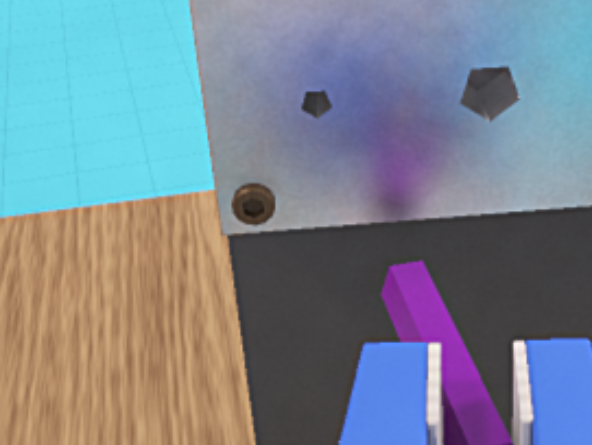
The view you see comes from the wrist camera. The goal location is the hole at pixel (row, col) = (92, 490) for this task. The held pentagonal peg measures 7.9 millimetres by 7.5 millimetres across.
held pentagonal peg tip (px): (406, 282)
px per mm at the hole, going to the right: 6.8
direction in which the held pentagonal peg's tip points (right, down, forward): [-0.28, -0.46, 0.84]
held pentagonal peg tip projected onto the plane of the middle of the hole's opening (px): (400, 245)
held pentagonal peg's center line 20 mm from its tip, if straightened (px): (420, 363)
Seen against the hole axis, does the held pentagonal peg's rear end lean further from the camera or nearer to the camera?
further
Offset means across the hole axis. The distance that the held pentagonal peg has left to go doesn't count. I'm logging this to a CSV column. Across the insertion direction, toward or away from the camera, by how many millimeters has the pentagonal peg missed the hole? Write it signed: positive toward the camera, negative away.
-21.0
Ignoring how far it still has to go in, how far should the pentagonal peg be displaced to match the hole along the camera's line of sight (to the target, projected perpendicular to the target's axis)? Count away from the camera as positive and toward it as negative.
-21.0 mm
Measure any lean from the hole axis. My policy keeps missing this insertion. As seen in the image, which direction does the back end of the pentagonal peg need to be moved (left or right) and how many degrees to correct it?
Left, 8.2 degrees
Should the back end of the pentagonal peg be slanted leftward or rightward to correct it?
It should be slanted leftward.
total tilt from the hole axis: 8.6°
